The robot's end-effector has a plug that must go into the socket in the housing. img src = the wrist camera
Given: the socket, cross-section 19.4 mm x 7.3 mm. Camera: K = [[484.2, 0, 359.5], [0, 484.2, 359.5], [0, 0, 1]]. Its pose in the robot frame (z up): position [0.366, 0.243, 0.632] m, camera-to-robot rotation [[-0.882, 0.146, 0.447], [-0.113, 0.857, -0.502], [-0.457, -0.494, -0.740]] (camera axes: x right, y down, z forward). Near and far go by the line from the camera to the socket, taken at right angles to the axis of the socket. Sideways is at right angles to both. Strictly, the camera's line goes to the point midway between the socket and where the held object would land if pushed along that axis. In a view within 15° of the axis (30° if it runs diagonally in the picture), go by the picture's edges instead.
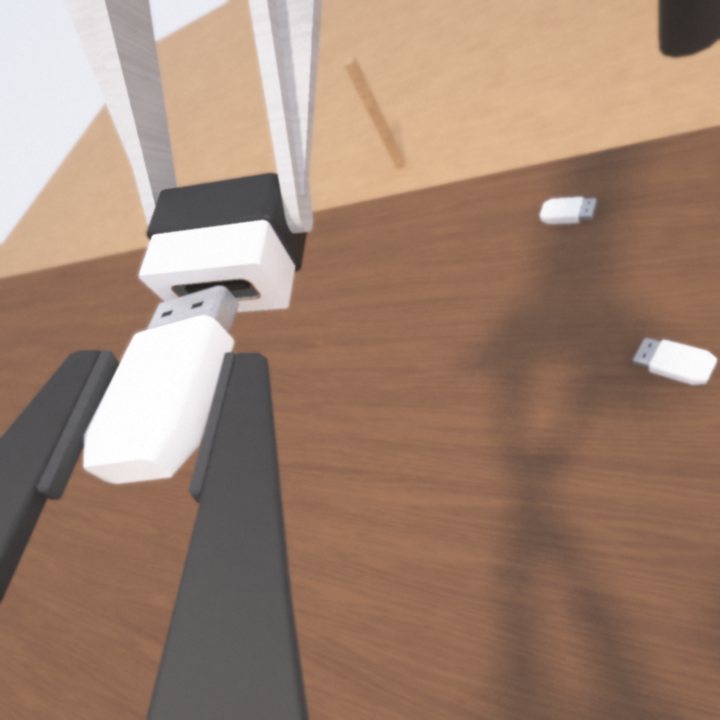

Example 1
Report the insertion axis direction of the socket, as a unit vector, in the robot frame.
[0.00, -1.00, 0.08]
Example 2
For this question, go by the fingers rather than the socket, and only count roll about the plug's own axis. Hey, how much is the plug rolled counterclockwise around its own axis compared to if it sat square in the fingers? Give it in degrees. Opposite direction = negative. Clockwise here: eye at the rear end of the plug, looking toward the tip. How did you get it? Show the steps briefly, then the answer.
Across its tip, its midline runs from [188, 293] to [208, 314]
Square in the fingers, that would run from [194, 293] to [203, 315]
So it's rolled about 24° counterclockwise
Final answer: +24
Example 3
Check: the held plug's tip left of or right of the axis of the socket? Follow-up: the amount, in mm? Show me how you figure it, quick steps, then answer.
Tip at [199, 304], socket at [215, 292]
Gap along the axis ≈ 3.0 mm
Pushed straight in, it lands at [201, 293]
Its miss has a component of 13.1 px left
Scale that way ≈ 4.68 px/mm
Offset = 13.1 / 4.68 = 2.8 mm
Final answer: Left, 2.8 mm
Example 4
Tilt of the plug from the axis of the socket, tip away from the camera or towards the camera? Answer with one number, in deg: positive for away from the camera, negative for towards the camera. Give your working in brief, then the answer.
If it were straight, the plug would be seen about 61° from end-on
It's seen about 50° from end-on
Its rear end leans 61 - 50 = 11° towards the camera, so its tip points away from the camera
Final answer: +11
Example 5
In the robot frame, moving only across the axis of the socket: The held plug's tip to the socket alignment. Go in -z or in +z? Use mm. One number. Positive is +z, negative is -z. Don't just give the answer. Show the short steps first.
Move right ≈ 2.8 mm, along [-0.63, -0.06, -0.77]
Move away from the camera ≈ -2.2 mm, along [0.77, -0.05, -0.63]
z: 2.8 × -0.77 + -2.2 × -0.63 = -0.8 mm
Final answer: -0.8
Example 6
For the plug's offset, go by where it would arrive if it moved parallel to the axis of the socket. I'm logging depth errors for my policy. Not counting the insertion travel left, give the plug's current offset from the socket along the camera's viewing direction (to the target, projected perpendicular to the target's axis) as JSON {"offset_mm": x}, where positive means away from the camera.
{"offset_mm": 2.2}
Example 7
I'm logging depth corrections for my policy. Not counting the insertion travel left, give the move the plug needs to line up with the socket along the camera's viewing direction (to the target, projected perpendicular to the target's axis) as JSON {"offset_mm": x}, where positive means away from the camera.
{"offset_mm": -2.2}
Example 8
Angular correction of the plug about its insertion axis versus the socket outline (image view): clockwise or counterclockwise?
clockwise
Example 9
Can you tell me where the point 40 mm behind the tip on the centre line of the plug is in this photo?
[129, 468]
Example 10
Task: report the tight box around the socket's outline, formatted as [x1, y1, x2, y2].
[172, 279, 258, 303]
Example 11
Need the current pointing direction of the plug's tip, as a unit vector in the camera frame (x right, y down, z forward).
[0.10, -0.78, 0.62]
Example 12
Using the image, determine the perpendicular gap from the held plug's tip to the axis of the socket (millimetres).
3.6 mm
